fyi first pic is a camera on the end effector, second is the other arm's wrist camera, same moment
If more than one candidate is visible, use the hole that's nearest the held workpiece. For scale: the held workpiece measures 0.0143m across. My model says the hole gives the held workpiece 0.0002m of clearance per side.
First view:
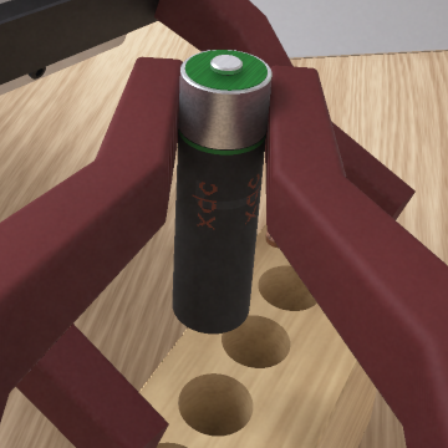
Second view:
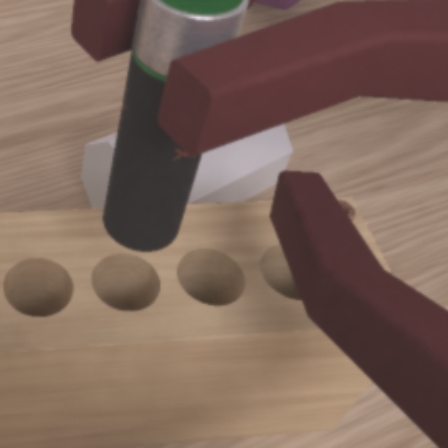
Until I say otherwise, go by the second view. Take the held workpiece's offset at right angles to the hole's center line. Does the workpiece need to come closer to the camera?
No.
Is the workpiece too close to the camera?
Yes.
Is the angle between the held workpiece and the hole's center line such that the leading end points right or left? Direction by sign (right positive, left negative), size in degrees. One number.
0
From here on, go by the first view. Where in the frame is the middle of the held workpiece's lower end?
[210, 306]
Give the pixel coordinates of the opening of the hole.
[215, 403]
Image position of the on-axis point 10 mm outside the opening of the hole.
[218, 367]
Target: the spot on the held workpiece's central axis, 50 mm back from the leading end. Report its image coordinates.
[226, 68]
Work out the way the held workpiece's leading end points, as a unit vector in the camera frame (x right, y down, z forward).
[-0.03, 0.88, 0.48]
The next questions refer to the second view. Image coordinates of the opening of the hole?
[125, 281]
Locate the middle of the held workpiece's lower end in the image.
[140, 222]
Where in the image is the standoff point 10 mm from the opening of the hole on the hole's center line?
[132, 253]
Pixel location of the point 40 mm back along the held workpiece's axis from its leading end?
[182, 46]
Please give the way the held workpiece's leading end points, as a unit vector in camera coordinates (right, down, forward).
[-0.05, 0.69, 0.72]
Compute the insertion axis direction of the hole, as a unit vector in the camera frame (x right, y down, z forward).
[-0.05, 0.69, 0.72]
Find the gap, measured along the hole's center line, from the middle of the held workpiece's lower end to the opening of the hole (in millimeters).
24 mm
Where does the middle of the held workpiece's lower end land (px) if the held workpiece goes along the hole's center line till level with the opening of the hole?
[123, 293]
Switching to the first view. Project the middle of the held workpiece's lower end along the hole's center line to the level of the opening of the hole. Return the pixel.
[205, 393]
